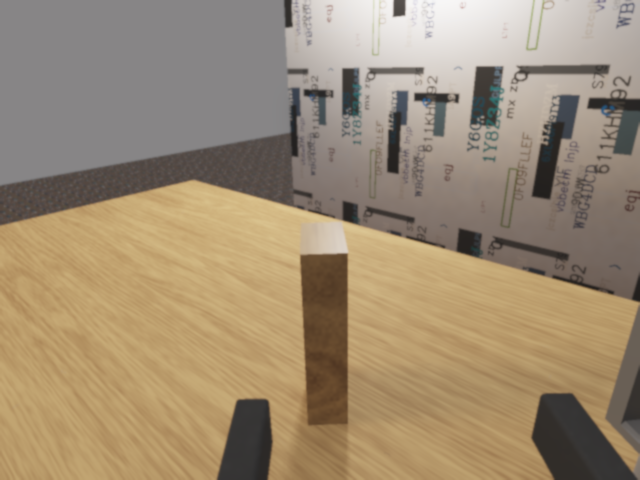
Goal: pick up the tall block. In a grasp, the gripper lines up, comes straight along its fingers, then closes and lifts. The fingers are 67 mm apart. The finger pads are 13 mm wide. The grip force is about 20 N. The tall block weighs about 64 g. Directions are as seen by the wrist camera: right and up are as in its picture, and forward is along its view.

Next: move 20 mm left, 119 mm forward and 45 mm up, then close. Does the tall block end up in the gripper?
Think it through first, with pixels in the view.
Open fingertips: [258, 241] and [384, 238]
Their height above the table: 104 mm
Way in: clear.
The fingers overlap it by 24 mm from their tips.
Width at the pads: 22 mm
Once gripped, the pads press on it head-on.
Weight: about 64 g
Center of mass: [324, 323]
The pads can hold that.
Answer: Yes.
